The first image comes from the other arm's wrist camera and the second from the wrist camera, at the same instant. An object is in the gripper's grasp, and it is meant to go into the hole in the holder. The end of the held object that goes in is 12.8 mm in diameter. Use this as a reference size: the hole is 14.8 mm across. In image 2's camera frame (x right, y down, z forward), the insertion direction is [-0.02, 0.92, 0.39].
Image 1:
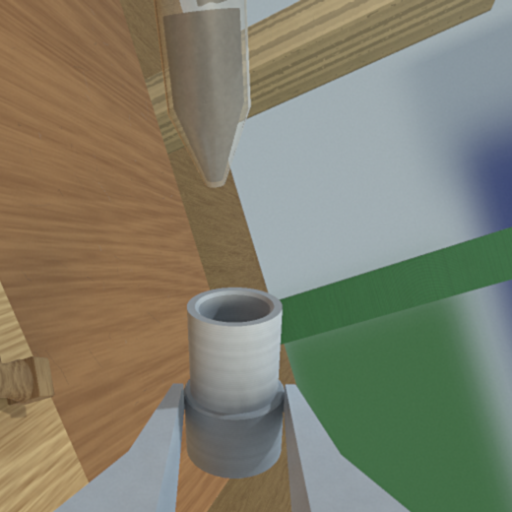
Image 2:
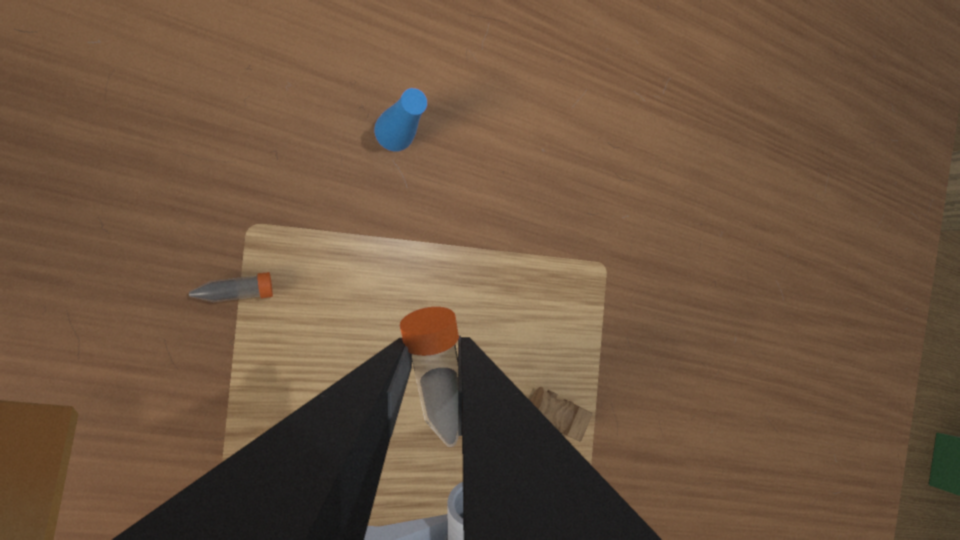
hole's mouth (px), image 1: [234, 305]
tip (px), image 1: [215, 184]
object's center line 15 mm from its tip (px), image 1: [207, 85]
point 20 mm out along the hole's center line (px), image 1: [234, 206]
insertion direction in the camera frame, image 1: [0.02, 0.87, 0.49]
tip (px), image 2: [451, 443]
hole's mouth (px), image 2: [477, 501]
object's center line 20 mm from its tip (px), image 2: [441, 390]
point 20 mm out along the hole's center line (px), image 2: [478, 455]
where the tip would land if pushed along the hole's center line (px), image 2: [451, 503]
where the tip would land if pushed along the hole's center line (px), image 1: [216, 321]

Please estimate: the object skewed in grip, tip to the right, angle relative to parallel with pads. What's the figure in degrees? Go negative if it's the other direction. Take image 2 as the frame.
8

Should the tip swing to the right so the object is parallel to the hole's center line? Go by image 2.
no

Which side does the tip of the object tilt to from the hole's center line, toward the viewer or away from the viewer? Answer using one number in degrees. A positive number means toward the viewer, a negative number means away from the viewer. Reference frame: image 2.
0
